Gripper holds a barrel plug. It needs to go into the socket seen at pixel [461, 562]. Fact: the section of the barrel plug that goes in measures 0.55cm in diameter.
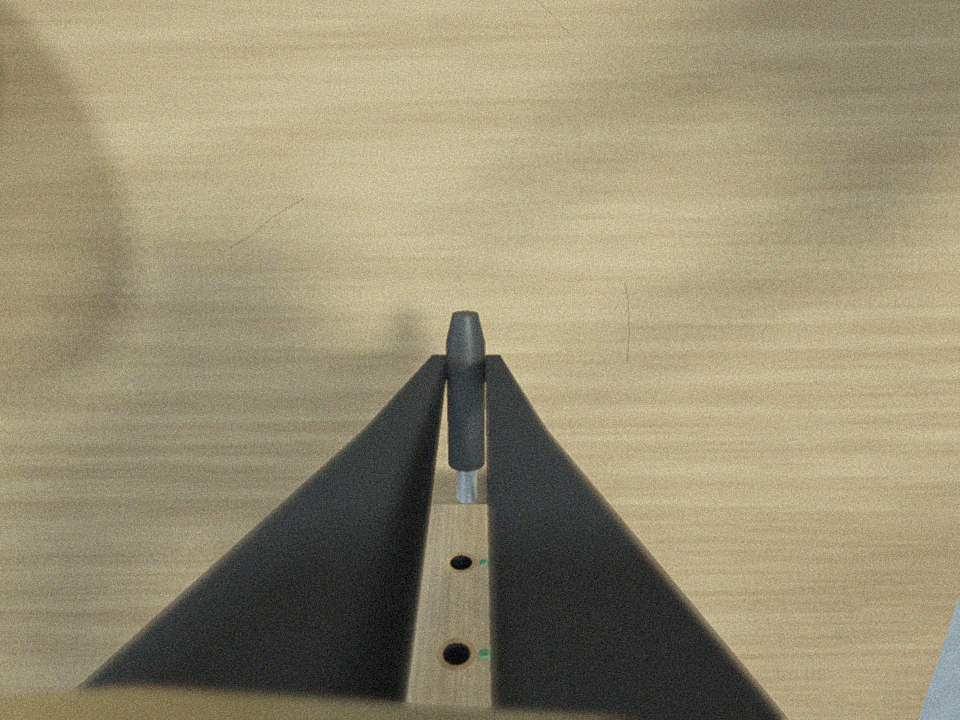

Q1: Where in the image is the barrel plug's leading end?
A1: [466, 499]

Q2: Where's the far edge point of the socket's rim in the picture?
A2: [461, 555]

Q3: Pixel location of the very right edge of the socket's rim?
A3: [472, 562]

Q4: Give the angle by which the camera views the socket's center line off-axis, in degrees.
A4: 51

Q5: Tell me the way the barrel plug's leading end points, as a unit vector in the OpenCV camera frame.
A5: [0.00, 0.95, 0.32]

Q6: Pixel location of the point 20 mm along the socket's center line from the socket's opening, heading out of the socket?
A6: [460, 494]

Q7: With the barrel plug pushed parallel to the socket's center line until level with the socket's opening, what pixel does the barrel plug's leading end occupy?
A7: [467, 538]

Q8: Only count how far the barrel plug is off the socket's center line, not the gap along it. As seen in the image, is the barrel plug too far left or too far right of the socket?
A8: Too far right

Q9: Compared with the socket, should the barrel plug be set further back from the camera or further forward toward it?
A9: Further forward
